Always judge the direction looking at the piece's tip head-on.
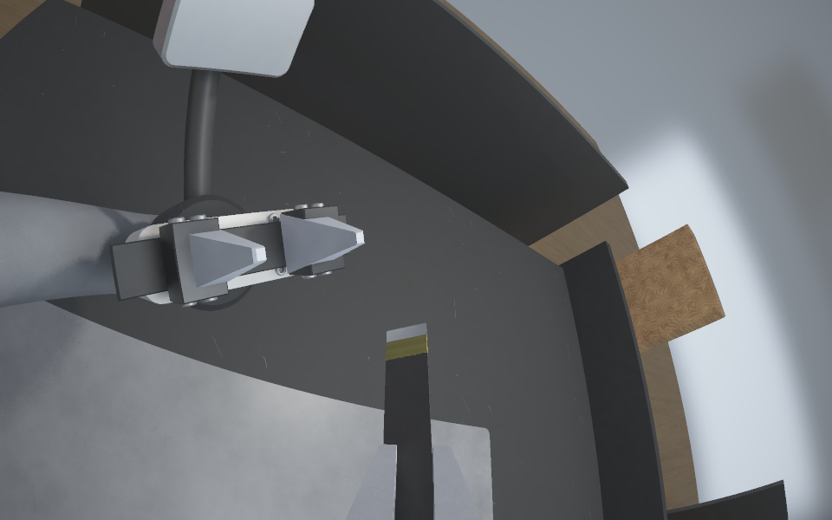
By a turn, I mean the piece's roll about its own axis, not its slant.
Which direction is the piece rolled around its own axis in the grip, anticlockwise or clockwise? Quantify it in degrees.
18° clockwise
